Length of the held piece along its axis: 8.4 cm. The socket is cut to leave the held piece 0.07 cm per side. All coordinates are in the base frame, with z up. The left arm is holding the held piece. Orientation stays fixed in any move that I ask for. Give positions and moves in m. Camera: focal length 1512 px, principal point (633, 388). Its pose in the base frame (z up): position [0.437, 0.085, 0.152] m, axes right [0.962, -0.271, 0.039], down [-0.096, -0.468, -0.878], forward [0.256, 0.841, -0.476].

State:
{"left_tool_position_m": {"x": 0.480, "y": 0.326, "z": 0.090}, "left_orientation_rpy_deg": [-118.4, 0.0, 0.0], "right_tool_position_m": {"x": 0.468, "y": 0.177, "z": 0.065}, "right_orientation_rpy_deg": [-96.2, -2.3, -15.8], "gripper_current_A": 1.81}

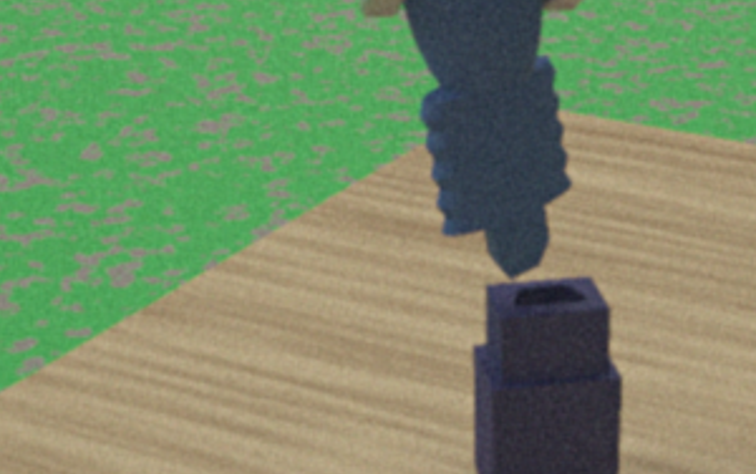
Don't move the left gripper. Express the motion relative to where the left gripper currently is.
{"x": 0.000, "y": 0.000, "z": 0.000}
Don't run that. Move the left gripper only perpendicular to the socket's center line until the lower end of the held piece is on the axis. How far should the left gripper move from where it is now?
{"x": 0.005, "y": -0.001, "z": 0.000}
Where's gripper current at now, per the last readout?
1.81 A
